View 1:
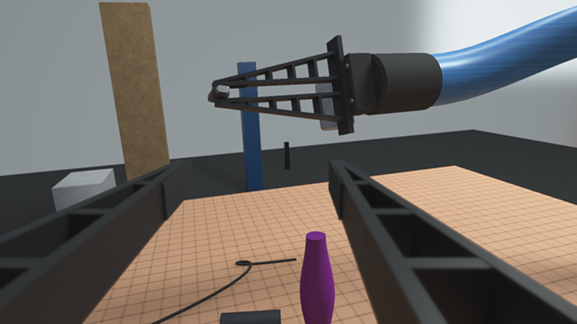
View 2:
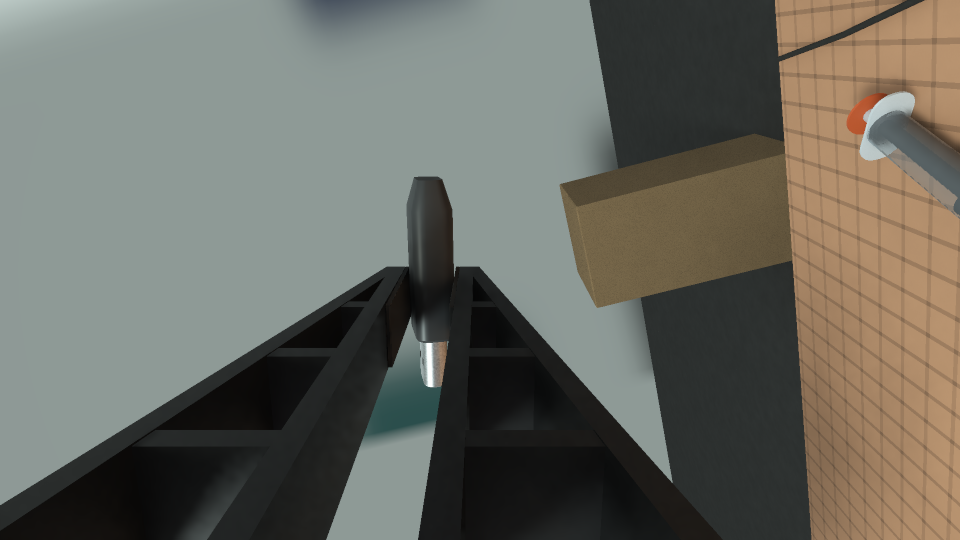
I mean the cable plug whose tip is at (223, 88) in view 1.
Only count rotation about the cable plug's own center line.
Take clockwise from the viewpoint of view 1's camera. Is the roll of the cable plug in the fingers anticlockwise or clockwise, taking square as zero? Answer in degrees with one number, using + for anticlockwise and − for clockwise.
-12.6
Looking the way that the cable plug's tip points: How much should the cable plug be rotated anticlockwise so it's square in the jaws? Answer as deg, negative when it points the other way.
-12.6
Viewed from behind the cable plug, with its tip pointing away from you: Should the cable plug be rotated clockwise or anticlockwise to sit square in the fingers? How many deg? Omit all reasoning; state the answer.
Clockwise, 12.6°
